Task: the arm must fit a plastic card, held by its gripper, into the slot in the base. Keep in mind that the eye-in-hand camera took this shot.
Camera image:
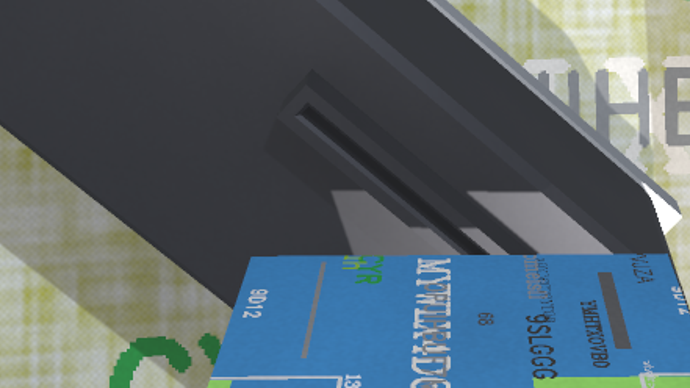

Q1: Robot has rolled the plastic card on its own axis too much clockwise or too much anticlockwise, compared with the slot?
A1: anticlockwise
